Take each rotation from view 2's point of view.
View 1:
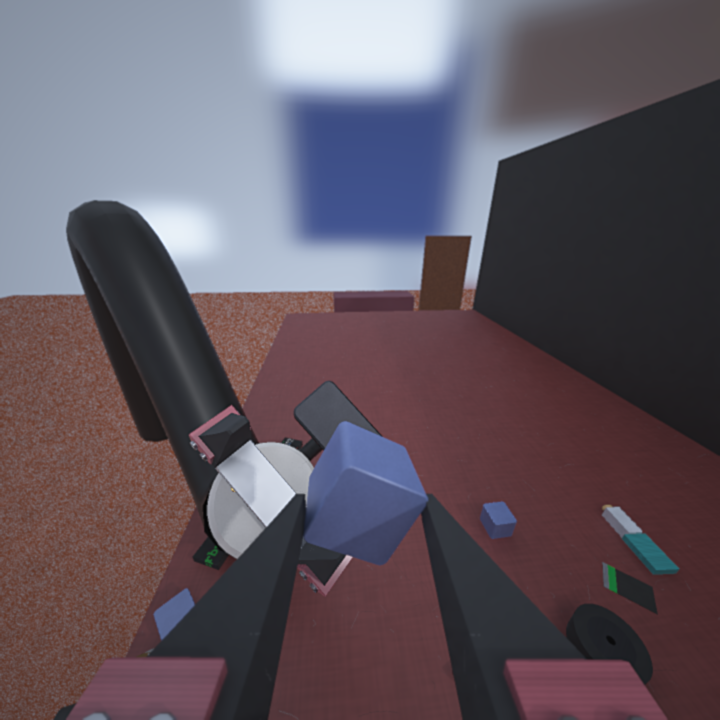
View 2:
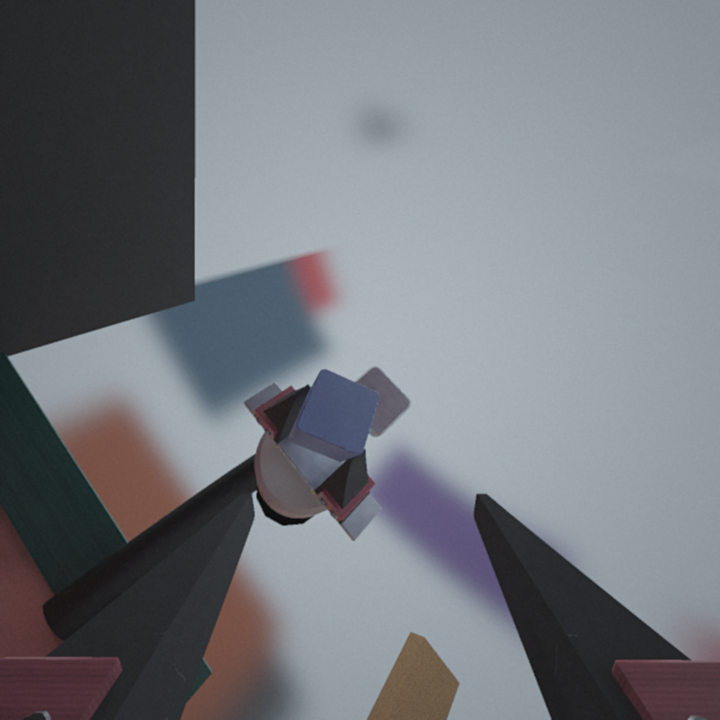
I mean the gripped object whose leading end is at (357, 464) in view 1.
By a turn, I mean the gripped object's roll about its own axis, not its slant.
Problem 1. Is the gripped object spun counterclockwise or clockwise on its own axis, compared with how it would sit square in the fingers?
counterclockwise
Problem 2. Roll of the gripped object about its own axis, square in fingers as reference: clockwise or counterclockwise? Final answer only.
counterclockwise
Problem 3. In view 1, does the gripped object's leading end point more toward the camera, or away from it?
away
